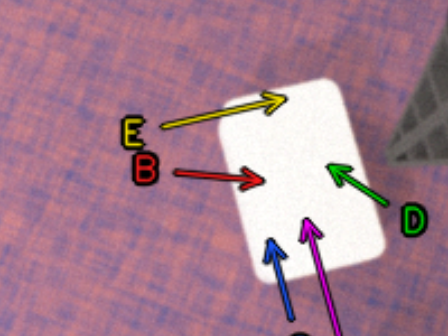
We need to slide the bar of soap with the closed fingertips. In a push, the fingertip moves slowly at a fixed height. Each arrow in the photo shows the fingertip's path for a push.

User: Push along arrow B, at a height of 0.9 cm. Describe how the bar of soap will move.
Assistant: It slides along with almost no turn.
